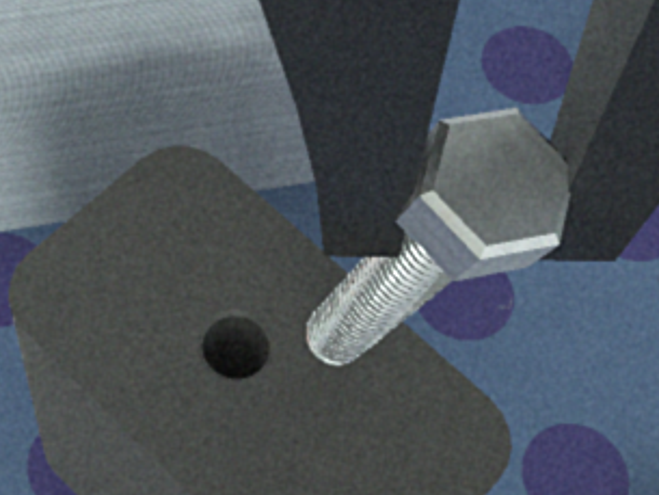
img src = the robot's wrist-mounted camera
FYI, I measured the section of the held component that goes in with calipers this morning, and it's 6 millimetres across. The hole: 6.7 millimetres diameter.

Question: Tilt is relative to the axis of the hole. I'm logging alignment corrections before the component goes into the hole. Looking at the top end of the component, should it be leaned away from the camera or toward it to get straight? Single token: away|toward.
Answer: away

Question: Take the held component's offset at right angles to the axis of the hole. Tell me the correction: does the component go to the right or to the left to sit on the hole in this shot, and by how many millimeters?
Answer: To the left, 8.9 millimeters

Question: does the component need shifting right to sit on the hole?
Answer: no

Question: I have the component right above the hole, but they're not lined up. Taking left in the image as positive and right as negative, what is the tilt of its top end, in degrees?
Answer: -8°

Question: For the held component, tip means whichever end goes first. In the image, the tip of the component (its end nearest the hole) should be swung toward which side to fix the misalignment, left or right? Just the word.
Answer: right

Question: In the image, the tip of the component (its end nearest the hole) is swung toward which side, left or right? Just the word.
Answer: left
